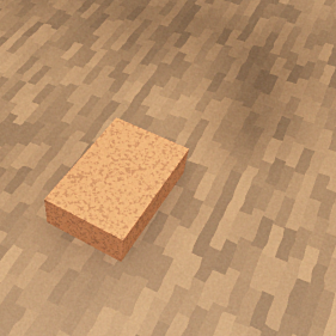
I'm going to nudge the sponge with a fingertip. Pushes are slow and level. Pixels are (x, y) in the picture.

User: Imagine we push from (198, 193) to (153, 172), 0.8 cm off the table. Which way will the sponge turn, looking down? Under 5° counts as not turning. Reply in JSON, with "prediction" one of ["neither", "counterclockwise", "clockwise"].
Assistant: {"prediction": "counterclockwise"}
